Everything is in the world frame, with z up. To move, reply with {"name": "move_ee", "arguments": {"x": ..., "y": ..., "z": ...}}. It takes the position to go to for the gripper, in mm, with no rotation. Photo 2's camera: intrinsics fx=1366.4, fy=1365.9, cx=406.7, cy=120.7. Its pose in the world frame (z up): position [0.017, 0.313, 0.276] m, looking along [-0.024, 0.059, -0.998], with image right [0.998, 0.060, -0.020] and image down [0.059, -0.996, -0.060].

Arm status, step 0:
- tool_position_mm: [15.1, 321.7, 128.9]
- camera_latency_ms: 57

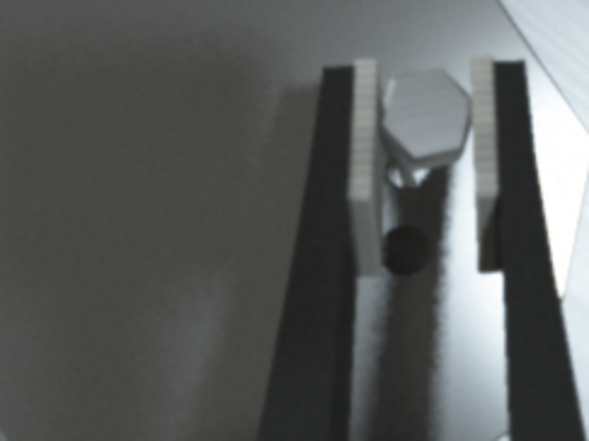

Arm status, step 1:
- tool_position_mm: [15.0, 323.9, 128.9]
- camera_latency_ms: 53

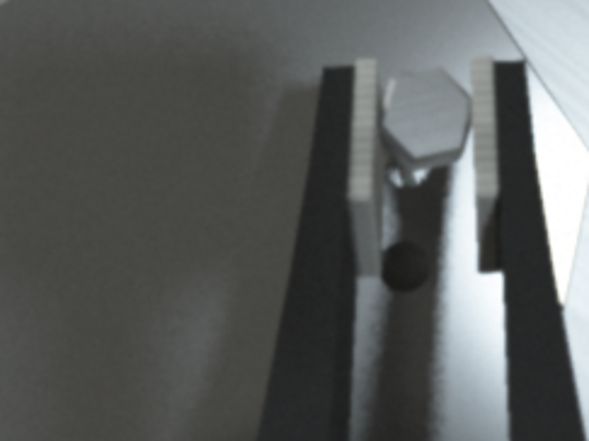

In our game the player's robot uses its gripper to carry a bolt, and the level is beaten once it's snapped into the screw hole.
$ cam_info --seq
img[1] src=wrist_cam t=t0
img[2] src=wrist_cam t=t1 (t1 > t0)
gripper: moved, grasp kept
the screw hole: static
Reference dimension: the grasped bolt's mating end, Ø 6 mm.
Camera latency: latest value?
53 ms
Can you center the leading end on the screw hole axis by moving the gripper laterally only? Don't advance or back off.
{"name": "move_ee", "arguments": {"x": 14.7, "y": 310.1, "z": 128.9}}
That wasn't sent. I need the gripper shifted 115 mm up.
{"name": "move_ee", "arguments": {"x": 15.0, "y": 323.9, "z": 243.9}}
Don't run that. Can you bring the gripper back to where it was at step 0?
{"name": "move_ee", "arguments": {"x": 15.1, "y": 321.7, "z": 128.9}}
